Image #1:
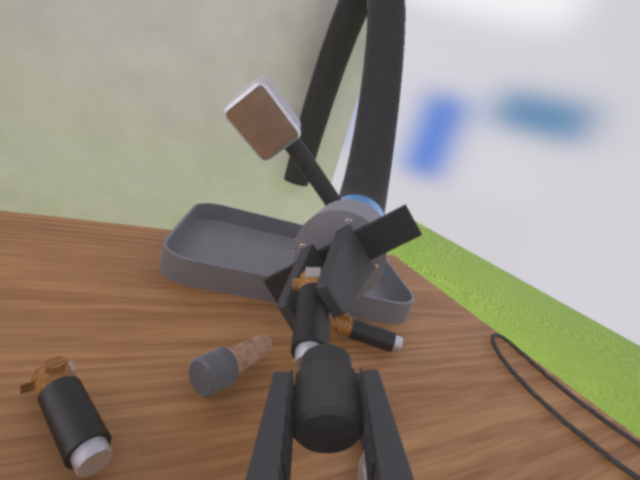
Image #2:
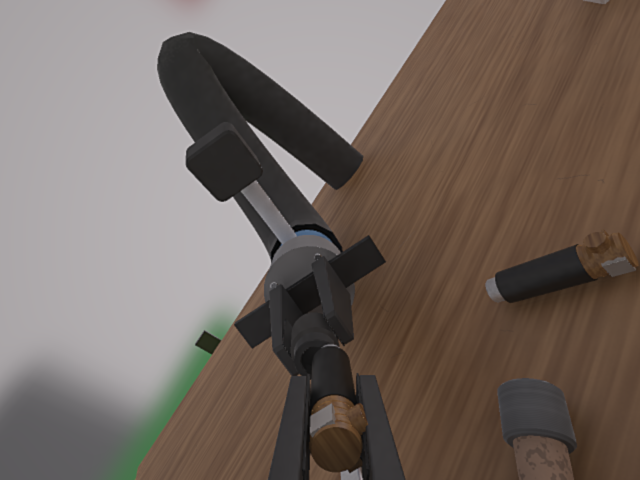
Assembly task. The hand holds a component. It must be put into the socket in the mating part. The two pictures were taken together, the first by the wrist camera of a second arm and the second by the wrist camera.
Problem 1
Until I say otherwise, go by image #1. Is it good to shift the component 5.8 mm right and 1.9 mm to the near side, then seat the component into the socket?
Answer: Not yet. Swing the component's rear end 4° to the far side, pivoting on its tip. Then make that move, and guide it straight in.
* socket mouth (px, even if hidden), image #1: (325, 362)
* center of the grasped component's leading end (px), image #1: (309, 364)
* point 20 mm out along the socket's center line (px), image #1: (324, 323)
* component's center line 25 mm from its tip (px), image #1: (311, 315)
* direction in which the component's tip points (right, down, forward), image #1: [-0.02, 0.52, -0.85]
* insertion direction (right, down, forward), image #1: [0.01, 0.46, -0.89]
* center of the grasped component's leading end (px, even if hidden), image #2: (330, 356)
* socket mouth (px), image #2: (316, 360)
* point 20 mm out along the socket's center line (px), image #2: (318, 390)
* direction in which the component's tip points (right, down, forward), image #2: [0.00, -0.12, 0.99]
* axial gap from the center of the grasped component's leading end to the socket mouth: 0.5 mm
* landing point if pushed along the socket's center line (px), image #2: (330, 356)
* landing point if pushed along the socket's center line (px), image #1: (309, 365)

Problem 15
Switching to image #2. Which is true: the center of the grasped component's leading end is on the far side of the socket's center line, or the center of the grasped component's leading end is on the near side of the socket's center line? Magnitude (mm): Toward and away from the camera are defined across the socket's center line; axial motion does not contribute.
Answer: 1.1 mm to the near side

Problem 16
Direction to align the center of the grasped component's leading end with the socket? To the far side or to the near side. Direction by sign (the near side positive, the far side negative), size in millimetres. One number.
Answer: -1.1
